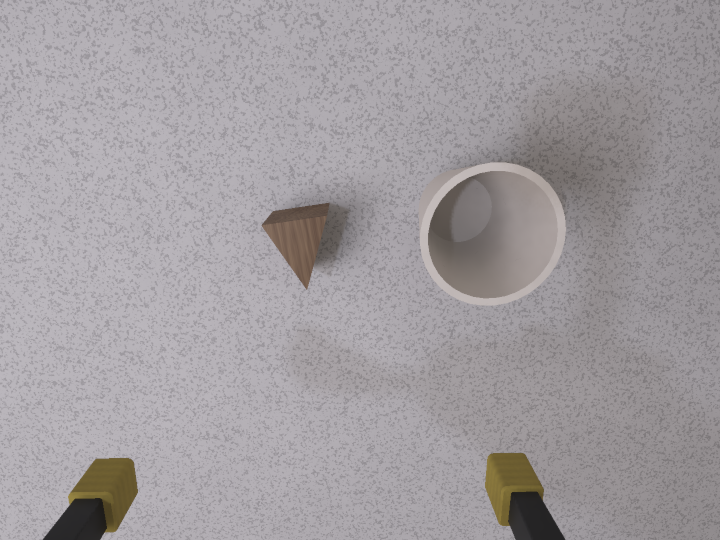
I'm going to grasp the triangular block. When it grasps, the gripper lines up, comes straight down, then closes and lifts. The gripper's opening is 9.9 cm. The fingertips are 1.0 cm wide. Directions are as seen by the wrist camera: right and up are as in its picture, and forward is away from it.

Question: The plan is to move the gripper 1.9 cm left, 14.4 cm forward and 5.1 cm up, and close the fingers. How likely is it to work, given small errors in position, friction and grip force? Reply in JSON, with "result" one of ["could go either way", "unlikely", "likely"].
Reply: {"result": "could go either way"}

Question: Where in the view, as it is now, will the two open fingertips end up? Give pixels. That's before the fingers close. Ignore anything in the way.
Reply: (214, 283) and (390, 282)
